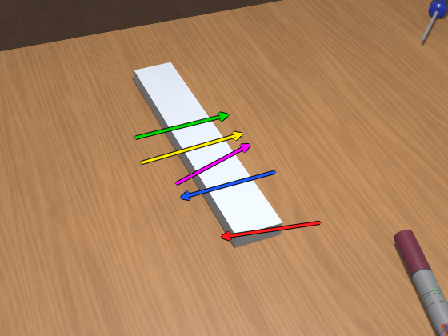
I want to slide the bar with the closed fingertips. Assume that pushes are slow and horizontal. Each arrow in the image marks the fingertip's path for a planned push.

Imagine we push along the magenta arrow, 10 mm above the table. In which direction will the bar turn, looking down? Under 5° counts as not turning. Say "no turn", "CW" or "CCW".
CCW
